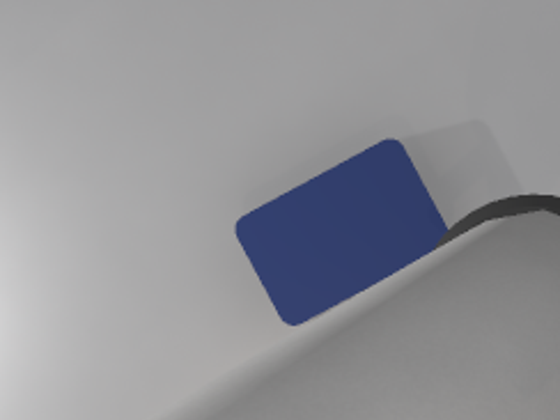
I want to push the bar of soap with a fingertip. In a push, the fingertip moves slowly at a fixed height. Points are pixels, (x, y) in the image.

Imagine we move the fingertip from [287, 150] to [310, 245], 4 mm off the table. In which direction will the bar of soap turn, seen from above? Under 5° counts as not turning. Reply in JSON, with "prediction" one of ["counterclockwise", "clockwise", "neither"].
{"prediction": "counterclockwise"}
